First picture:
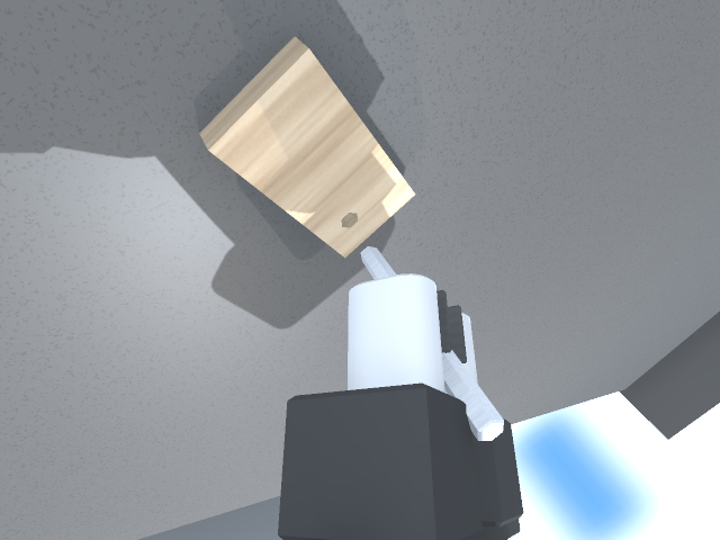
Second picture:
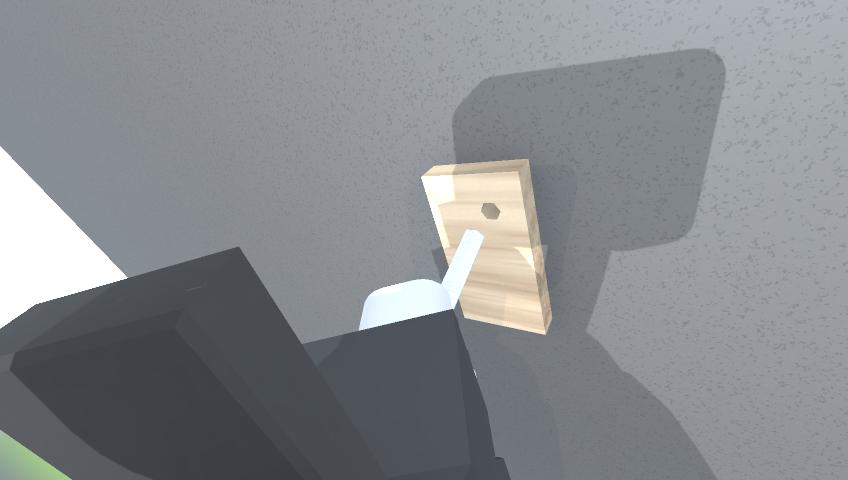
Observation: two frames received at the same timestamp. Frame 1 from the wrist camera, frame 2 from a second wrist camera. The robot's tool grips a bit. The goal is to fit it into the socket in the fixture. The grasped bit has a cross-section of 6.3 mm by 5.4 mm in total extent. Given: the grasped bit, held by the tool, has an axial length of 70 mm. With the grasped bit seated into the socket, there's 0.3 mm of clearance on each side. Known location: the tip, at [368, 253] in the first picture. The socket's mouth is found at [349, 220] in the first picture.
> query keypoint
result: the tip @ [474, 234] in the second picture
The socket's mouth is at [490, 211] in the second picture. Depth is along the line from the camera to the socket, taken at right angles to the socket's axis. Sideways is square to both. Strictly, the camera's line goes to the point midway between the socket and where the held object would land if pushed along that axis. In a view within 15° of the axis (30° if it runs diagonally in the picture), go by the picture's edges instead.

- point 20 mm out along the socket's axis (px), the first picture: [379, 257]
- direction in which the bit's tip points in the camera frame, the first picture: [-0.31, -0.50, 0.81]
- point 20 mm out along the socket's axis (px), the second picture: [463, 246]
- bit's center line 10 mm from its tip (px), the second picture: [462, 263]
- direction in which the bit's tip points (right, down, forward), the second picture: [0.41, -0.77, 0.48]
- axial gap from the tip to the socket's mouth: 15.5 mm
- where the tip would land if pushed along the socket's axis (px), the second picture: [495, 208]
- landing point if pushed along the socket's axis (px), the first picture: [347, 225]

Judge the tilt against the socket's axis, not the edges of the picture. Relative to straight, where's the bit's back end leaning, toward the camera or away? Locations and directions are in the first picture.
It's leaning toward the camera.

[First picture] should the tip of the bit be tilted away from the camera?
no

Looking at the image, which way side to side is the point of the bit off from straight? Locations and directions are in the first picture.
Right

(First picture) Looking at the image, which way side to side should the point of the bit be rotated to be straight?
Left

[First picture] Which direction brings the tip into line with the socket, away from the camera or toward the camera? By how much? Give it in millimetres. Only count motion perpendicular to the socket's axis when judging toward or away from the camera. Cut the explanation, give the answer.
1.2 mm toward

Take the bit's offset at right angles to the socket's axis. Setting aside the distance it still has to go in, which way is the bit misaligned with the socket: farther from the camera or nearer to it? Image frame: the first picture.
Farther

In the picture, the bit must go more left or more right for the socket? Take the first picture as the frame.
More right

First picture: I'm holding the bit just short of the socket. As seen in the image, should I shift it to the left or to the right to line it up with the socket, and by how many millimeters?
To the right, 1.8 mm

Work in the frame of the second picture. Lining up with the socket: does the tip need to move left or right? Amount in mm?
0.7 mm left

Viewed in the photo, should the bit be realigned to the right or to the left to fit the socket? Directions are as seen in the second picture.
Left

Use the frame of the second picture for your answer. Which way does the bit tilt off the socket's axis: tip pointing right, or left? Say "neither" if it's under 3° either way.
left

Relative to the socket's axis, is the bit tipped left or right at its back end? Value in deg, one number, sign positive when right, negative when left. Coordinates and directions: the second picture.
12
